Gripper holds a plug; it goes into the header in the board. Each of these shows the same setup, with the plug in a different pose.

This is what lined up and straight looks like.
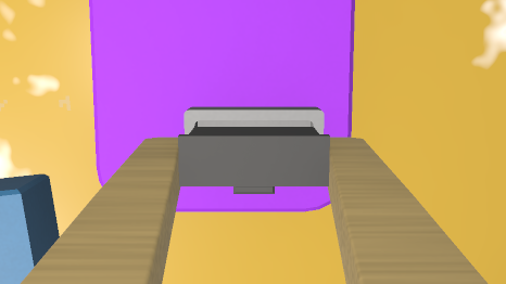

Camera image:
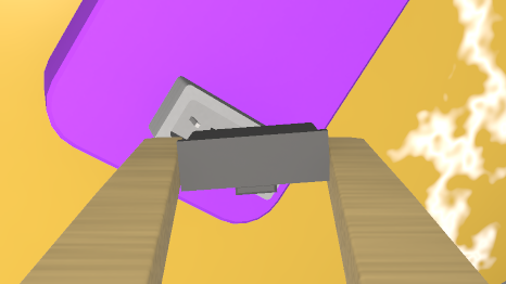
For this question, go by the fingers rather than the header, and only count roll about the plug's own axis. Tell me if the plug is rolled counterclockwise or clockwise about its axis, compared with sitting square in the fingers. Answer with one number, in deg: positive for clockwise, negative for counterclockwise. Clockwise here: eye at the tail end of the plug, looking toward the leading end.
-4
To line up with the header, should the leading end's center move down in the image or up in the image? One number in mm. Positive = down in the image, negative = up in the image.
1.0
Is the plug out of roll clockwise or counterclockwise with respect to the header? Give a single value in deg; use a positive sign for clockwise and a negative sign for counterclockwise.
-37
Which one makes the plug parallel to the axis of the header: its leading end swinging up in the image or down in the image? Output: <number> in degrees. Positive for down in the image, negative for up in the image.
-10
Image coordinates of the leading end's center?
[254, 146]
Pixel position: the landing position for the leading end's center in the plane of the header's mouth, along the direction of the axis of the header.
[245, 138]
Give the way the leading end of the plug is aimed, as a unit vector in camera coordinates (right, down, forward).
[0.00, -0.19, 0.98]

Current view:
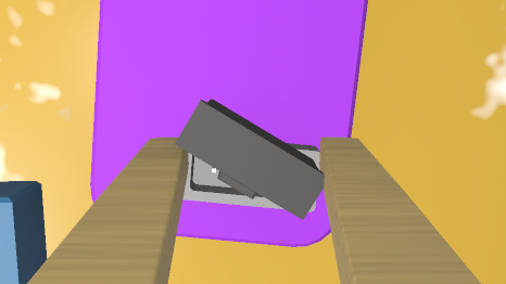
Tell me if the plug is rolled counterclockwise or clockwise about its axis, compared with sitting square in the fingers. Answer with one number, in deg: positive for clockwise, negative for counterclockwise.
31
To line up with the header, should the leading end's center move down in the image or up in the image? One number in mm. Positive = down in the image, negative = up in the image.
5.9
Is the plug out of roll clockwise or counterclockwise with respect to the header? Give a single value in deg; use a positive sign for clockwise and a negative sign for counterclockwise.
26
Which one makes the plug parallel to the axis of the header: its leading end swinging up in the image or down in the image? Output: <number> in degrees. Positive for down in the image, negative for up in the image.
0
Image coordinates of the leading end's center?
[252, 146]
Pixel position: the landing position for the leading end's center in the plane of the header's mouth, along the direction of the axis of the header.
[252, 141]
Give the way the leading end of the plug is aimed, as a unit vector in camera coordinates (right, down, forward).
[0.00, -0.19, 0.98]

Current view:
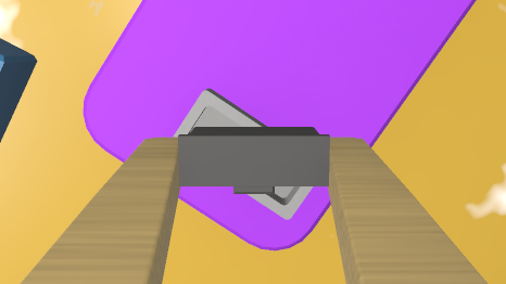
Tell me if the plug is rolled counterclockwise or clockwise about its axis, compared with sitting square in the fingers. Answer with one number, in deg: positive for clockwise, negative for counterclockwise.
0
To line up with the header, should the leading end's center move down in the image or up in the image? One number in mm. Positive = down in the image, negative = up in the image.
1.8
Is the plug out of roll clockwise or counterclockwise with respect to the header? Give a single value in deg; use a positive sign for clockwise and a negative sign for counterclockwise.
-34
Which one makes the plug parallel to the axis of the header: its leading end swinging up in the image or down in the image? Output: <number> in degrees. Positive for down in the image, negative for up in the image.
0
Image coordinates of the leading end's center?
[254, 146]
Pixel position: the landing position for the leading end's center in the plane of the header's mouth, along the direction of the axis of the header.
[254, 145]
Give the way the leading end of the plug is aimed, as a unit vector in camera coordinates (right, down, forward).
[0.00, -0.19, 0.98]

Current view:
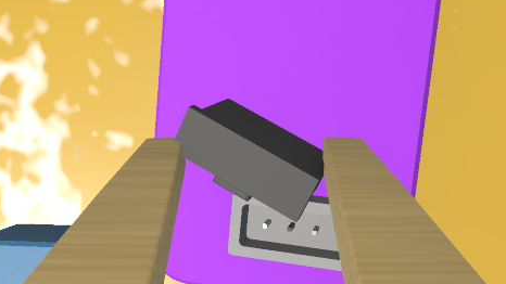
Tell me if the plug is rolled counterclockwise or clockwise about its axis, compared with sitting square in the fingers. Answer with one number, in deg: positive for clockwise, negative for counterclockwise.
26
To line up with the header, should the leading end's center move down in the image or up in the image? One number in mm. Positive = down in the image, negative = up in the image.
14.7
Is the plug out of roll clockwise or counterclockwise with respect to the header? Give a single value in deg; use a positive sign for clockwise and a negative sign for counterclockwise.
22
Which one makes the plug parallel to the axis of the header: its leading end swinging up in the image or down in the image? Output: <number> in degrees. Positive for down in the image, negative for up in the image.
7
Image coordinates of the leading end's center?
[271, 143]
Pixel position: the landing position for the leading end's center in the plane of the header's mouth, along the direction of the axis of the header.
[272, 143]
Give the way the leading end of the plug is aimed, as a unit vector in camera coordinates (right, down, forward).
[0.31, -0.25, 0.92]

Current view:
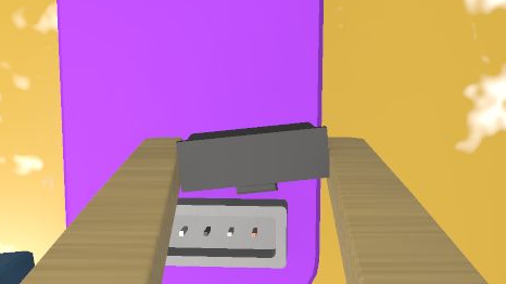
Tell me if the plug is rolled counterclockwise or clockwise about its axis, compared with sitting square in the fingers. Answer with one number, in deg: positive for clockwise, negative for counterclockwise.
-6
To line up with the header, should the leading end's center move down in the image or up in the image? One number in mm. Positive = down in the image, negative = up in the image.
15.6
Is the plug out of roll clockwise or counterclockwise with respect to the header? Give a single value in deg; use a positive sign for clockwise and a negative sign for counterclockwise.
-6
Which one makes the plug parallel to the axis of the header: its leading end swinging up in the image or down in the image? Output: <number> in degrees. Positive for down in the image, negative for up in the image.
0
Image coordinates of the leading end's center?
[252, 148]
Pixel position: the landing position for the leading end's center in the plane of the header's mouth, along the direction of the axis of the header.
[253, 146]
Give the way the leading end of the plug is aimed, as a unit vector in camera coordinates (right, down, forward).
[-0.02, -0.16, 0.99]

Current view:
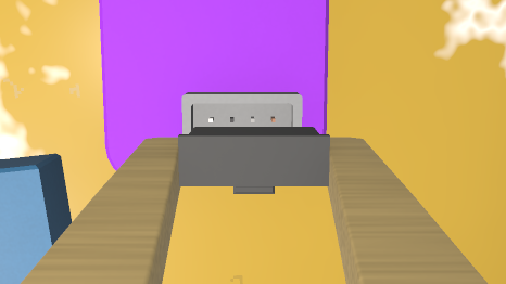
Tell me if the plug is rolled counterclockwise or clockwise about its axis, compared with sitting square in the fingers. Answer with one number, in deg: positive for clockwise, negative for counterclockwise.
0
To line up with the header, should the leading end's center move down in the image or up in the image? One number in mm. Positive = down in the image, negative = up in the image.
-1.4
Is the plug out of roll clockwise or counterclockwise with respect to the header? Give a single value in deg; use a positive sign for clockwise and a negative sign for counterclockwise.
0
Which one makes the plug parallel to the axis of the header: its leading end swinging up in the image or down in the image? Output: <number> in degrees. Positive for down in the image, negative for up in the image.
0
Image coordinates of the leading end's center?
[254, 146]
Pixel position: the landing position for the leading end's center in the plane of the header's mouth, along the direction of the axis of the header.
[252, 128]
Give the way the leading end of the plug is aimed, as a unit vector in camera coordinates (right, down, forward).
[0.00, -0.19, 0.98]

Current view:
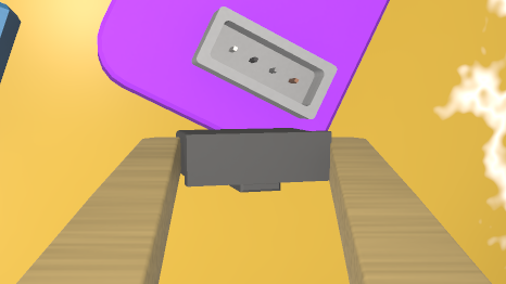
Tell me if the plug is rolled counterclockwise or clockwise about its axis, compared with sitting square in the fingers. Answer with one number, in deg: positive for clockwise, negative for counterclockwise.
0
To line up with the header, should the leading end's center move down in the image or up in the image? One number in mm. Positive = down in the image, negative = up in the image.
-14.3
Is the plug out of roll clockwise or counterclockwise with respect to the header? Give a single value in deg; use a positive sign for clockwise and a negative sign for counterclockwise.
-27
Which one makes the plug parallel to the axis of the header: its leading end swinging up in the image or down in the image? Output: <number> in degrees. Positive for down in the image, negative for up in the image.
1
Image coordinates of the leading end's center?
[236, 149]
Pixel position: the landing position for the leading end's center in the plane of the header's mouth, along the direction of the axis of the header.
[225, 145]
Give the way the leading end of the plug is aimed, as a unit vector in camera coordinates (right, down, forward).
[-0.27, -0.13, 0.95]
